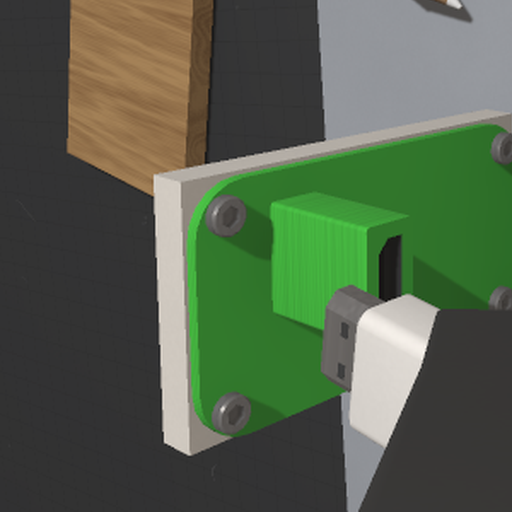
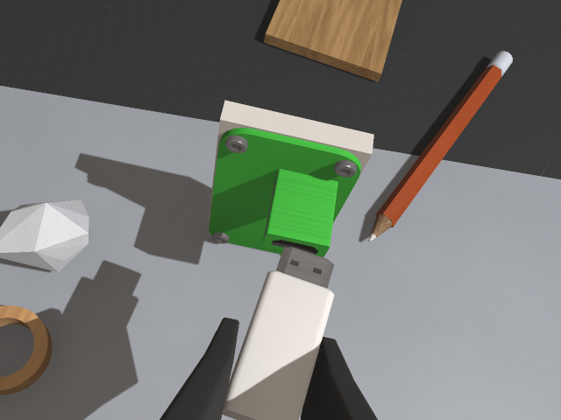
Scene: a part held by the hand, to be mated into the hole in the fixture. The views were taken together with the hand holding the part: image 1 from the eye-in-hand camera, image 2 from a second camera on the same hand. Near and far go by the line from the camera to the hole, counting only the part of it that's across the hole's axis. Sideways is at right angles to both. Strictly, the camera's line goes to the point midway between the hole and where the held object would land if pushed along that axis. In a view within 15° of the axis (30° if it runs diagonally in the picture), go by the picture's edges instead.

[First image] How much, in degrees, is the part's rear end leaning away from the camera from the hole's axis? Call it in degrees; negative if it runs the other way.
4

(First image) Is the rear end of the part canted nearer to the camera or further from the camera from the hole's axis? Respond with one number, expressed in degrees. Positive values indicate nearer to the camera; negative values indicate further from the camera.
-4

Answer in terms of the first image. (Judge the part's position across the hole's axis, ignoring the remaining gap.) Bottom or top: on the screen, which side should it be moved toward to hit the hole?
top

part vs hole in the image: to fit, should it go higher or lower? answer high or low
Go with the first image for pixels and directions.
high

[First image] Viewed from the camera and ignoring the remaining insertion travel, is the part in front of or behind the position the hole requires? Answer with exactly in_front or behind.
in_front

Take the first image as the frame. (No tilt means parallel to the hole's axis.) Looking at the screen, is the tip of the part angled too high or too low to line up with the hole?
Too high

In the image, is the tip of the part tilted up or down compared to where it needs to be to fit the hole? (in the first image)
up

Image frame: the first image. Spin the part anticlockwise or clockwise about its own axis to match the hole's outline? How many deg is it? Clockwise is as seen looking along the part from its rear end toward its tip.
clockwise, 1 degree
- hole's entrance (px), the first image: (390,281)
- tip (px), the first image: (334,333)
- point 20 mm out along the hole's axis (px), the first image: (484,309)
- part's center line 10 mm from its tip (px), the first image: (384,362)
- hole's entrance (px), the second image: (295,246)
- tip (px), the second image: (309,256)
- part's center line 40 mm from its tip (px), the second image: (261,405)
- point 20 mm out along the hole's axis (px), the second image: (285,307)
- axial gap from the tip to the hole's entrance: 13 mm
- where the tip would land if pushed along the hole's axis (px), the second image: (315,214)
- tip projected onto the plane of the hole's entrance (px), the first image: (275,312)
